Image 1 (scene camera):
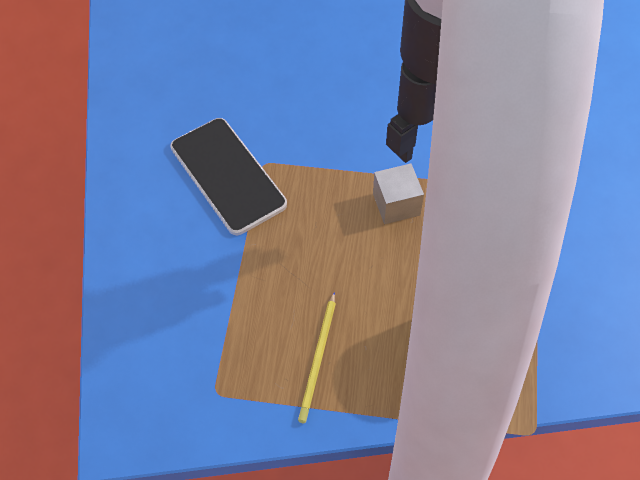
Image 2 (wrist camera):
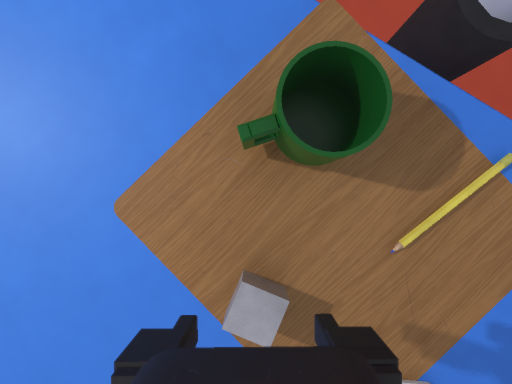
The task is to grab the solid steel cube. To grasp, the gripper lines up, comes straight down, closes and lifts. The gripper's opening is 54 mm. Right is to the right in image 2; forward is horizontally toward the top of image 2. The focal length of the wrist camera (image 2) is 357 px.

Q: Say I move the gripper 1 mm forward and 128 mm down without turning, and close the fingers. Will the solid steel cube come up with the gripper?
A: No.

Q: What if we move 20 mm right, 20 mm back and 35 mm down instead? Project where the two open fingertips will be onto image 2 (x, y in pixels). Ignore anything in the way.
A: (243, 340) and (338, 339)

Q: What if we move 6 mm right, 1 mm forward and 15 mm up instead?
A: (205, 339) and (333, 338)

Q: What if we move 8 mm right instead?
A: (215, 328) and (332, 327)

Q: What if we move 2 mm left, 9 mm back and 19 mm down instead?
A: (200, 330) and (305, 329)

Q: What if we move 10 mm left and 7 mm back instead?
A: (175, 343) and (292, 342)

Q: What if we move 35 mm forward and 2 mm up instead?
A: (197, 253) and (314, 252)

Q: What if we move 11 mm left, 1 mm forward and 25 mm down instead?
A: (184, 308) and (285, 307)
